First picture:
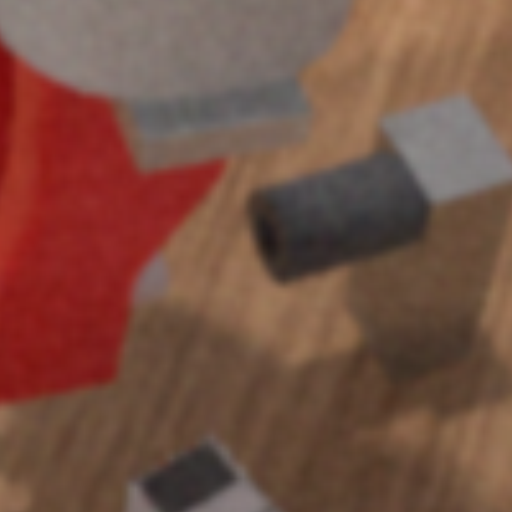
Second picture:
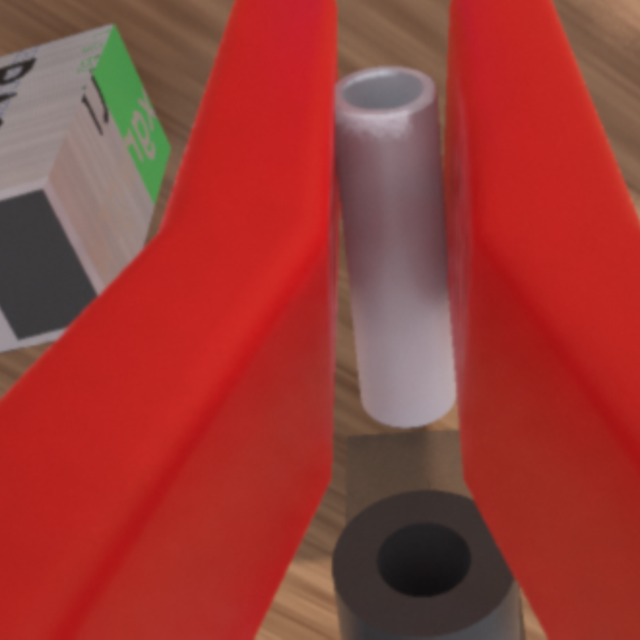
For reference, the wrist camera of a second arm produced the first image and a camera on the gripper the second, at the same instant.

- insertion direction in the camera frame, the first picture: [0.93, -0.26, 0.27]
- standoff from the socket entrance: 0.0199 m
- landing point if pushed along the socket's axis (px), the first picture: (268, 238)
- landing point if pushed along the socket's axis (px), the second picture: (422, 559)
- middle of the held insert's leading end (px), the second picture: (408, 393)
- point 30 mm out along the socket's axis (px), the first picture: (104, 287)
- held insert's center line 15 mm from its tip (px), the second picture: (396, 249)
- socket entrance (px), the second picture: (423, 558)
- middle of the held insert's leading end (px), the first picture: (160, 271)
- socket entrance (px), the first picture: (267, 237)
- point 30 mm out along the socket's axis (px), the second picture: (401, 299)
